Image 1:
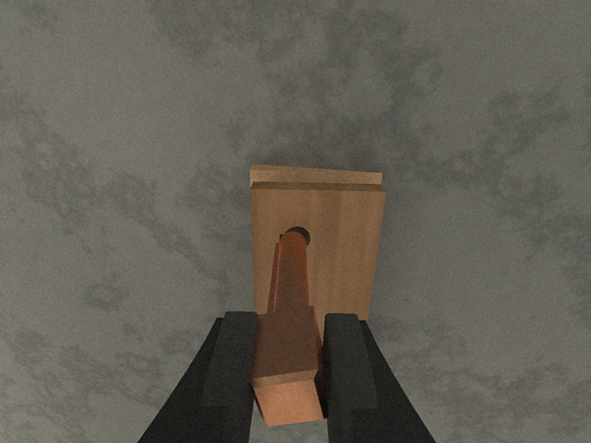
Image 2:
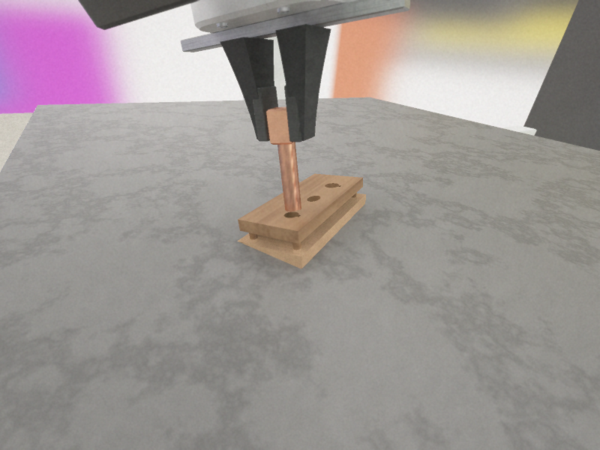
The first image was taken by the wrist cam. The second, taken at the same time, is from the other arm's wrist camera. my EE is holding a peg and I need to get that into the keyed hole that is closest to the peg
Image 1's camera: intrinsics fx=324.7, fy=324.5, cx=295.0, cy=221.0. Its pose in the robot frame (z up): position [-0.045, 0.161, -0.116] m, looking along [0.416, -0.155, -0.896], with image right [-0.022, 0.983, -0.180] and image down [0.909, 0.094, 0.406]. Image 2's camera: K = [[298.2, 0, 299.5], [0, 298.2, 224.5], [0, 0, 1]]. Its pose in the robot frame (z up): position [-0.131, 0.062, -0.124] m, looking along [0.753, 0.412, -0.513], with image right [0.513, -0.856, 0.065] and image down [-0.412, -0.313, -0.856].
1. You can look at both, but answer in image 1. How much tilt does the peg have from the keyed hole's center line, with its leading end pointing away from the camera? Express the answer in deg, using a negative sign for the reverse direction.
0
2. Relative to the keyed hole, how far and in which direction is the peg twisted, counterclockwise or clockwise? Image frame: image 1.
It's twisted 13° counterclockwise.
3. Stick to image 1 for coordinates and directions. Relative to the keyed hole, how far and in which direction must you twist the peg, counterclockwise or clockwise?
Twist it 13° clockwise.
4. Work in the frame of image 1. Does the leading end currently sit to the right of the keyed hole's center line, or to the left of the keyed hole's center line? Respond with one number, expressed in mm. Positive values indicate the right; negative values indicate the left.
-1.3
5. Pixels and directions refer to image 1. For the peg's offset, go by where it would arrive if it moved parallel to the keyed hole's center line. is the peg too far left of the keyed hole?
yes
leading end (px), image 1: (292, 243)
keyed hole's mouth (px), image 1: (296, 238)
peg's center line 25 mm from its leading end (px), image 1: (292, 288)
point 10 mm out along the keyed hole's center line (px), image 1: (296, 253)
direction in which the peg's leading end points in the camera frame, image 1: [0.00, -0.42, 0.91]
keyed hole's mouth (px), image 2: (291, 214)
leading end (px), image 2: (292, 208)
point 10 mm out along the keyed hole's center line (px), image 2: (289, 199)
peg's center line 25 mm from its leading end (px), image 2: (287, 168)
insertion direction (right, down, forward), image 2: [0.09, 0.90, 0.43]
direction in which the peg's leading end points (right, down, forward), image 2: [0.09, 0.90, 0.43]
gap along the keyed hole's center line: 4.4 mm
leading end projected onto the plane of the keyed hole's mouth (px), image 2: (292, 215)
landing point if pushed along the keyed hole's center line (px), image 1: (293, 237)
